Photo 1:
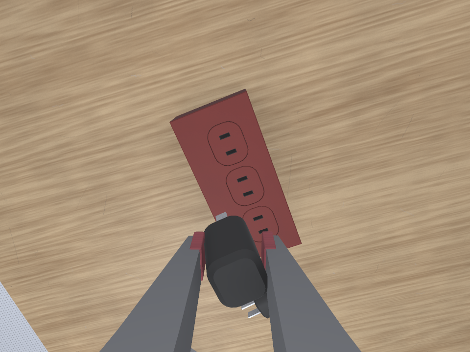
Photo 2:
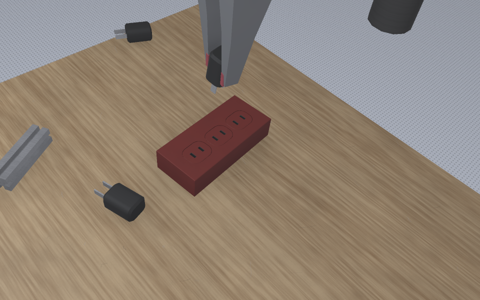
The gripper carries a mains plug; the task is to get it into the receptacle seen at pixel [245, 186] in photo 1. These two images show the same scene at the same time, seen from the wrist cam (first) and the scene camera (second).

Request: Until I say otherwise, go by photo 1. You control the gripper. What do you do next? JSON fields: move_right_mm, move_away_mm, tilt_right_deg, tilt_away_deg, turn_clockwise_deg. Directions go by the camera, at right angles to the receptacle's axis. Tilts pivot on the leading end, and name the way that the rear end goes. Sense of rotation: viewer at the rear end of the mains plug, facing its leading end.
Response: {"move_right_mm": 13.1, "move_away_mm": 0.6, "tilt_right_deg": -9, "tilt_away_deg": 2, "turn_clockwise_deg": 1}

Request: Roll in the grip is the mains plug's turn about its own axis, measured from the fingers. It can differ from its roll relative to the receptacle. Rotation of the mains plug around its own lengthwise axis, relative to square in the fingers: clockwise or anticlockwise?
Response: Anticlockwise
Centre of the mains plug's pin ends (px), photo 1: (225, 223)
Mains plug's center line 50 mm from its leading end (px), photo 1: (239, 280)
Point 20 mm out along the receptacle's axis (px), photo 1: (246, 197)
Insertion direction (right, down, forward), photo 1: [0.00, -0.34, 0.94]
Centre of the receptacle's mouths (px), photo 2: (218, 135)
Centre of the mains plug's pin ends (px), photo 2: (217, 89)
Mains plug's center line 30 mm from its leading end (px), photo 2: (221, 69)
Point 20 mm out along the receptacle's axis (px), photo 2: (220, 123)
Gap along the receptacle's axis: 58.5 mm
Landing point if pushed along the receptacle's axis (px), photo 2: (214, 127)
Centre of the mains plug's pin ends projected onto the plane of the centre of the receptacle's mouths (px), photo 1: (228, 185)

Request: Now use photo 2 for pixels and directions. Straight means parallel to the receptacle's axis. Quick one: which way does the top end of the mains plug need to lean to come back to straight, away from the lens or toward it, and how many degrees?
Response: Away from the lens, 7°
